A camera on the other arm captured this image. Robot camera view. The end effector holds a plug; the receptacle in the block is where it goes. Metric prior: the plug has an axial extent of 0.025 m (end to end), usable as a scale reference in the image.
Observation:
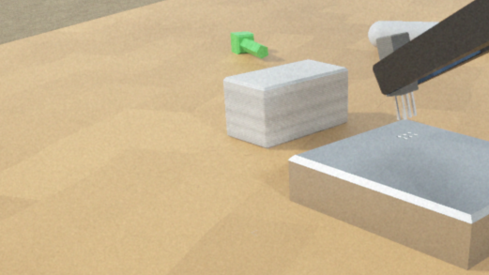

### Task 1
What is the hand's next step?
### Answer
Tilt the plug's tail end 13° right and 9° toward the camera, pivoting on its lower end. Then guide it straight in.
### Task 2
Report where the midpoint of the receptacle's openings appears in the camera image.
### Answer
x=406, y=135
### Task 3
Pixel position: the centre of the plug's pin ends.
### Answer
x=407, y=117
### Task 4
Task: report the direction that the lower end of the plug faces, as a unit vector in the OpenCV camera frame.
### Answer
[0.19, 0.94, 0.30]
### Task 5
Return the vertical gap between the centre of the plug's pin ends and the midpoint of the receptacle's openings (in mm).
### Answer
5.8
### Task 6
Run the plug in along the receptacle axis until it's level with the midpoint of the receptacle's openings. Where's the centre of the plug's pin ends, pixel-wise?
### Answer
x=406, y=135
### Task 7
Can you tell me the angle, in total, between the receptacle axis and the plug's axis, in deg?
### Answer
16
